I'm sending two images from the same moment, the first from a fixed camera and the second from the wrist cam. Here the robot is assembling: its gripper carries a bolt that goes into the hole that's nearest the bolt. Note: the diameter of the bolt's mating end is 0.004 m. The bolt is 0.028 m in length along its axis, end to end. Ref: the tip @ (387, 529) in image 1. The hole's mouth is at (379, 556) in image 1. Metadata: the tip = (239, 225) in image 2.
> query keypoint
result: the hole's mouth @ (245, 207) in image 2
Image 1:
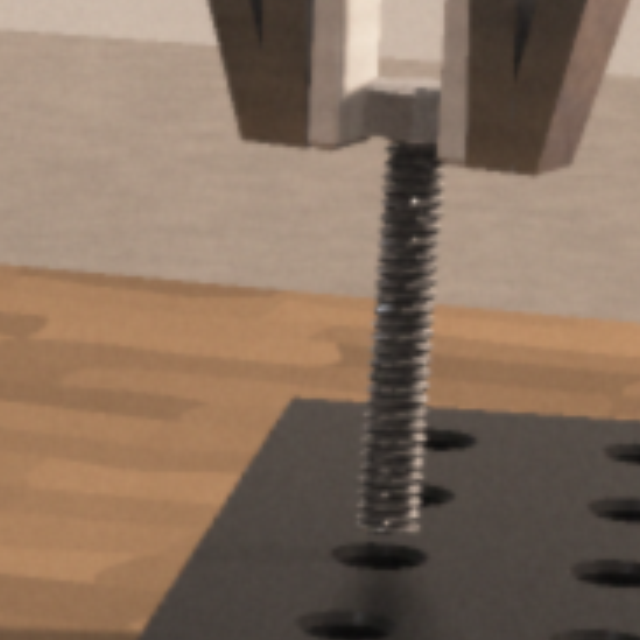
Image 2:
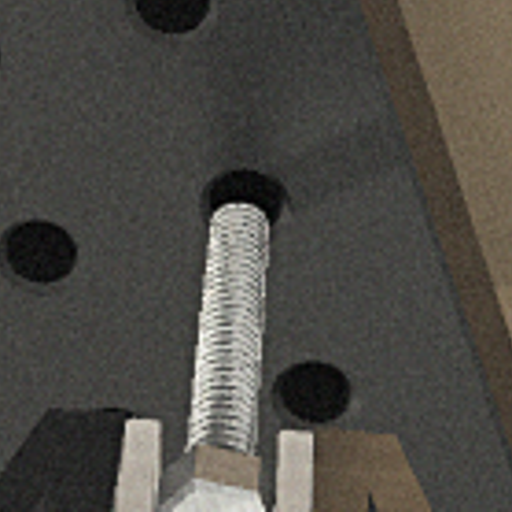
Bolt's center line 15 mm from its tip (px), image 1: (405, 289)
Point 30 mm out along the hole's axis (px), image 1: (402, 72)
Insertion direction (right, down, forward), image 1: [-0.03, 0.94, 0.34]
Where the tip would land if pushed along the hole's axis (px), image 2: (241, 210)
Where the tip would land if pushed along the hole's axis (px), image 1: (385, 555)

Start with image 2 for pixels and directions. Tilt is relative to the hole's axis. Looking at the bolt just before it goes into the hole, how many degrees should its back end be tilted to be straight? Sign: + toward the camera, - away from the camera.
+3°

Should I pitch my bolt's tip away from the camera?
Yes.

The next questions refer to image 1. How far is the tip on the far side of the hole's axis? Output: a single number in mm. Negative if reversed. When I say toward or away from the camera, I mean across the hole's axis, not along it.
0

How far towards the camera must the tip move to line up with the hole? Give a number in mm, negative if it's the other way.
0
